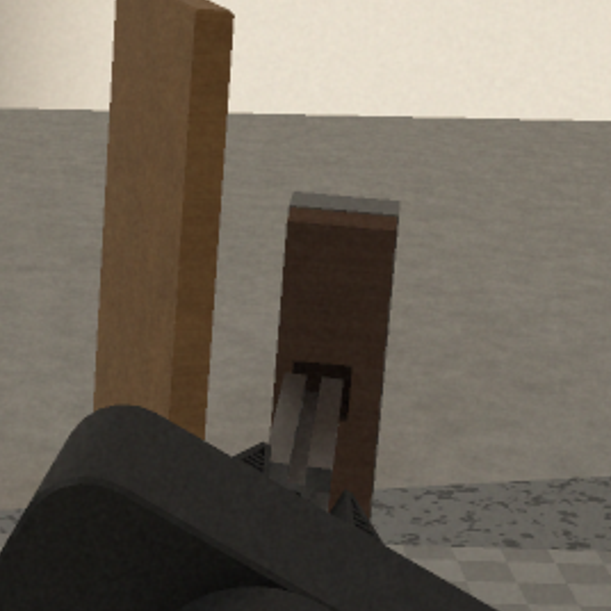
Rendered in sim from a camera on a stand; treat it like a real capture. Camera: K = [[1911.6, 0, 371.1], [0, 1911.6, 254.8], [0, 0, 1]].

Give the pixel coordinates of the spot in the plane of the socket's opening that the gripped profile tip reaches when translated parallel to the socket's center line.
(312, 396)

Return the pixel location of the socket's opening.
(320, 391)

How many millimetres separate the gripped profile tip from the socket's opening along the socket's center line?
Hard to tell from this far: probably 0 to 25 mm. A closer look would settle it.

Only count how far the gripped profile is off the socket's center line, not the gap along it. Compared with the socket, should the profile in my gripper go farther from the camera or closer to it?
It should go closer to the camera.

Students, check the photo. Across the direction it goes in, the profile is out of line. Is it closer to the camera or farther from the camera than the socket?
Farther

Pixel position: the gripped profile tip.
(311, 404)

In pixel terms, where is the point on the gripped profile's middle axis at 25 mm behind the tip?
(307, 425)

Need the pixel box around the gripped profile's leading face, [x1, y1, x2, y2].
[278, 372, 343, 435]

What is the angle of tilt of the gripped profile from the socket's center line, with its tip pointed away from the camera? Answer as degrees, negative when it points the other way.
2

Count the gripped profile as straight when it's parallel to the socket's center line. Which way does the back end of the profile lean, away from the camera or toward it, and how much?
Toward the camera, 2 degrees.

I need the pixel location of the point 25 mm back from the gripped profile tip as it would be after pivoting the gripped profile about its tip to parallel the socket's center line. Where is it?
(306, 428)

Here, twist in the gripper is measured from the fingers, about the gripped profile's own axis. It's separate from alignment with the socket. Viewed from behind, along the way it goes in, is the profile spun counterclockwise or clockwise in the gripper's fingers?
counterclockwise

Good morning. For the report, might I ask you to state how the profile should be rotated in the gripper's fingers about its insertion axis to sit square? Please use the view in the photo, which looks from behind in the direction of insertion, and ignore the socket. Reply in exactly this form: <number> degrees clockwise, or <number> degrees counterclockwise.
24 degrees clockwise

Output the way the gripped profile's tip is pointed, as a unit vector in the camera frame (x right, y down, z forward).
[0.02, -0.20, 0.98]

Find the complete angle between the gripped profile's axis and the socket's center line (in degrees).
2
